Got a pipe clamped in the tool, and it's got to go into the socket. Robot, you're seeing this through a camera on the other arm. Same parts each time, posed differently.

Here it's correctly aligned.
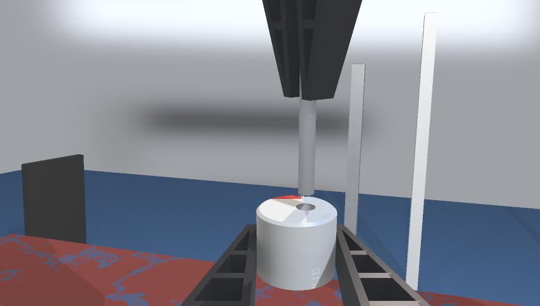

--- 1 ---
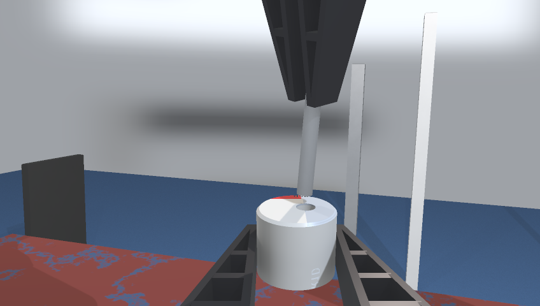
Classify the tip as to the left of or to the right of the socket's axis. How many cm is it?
0.1 cm left
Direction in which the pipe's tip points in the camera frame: [-0.08, 0.98, 0.21]

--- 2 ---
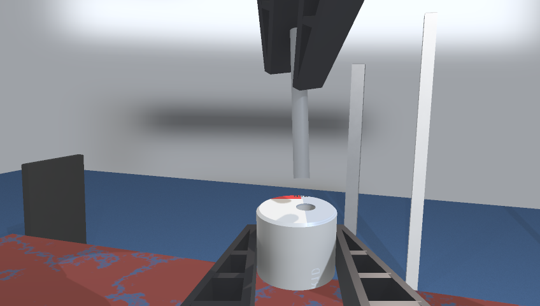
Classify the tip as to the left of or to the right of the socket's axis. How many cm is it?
0.2 cm left
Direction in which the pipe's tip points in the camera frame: [0.02, 1.00, -0.05]

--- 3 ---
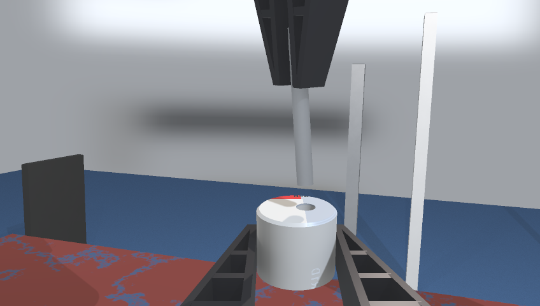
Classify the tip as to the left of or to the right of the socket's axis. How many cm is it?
0.0 cm
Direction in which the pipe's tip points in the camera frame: [0.07, 0.98, 0.17]

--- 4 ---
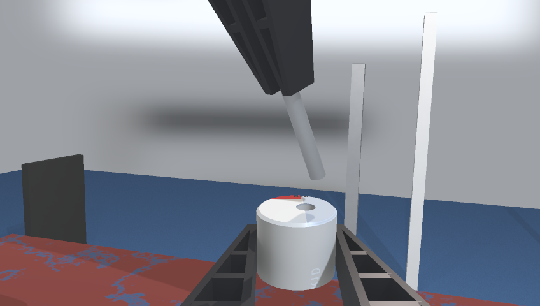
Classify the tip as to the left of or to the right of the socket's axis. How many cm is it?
0.4 cm right
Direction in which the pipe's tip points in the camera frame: [0.32, 0.86, 0.40]

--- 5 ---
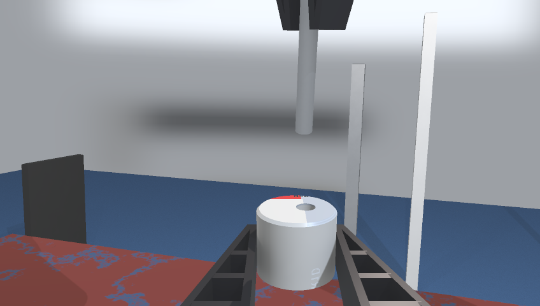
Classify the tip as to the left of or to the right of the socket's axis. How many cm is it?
0.1 cm left
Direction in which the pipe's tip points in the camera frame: [-0.01, 0.87, 0.50]

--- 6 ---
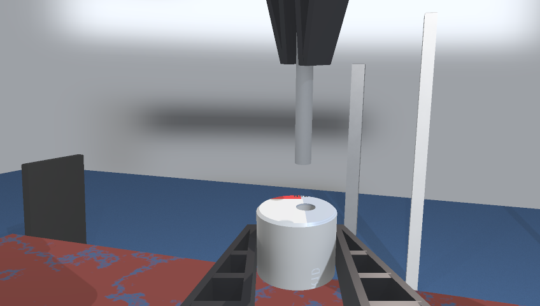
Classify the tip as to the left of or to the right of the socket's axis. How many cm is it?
0.1 cm left
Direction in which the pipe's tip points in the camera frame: [0.00, 0.97, 0.26]

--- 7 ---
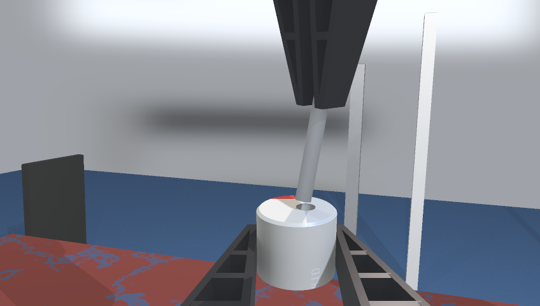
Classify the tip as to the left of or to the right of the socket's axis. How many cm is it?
0.1 cm left
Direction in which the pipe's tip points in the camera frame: [-0.17, 0.98, 0.10]
